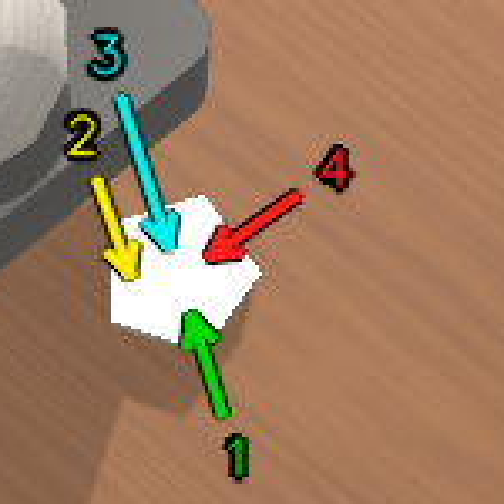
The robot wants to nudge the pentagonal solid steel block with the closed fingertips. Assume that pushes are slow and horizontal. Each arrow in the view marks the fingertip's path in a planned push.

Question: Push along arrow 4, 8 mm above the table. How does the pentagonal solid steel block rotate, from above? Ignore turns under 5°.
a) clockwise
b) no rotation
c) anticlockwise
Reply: b
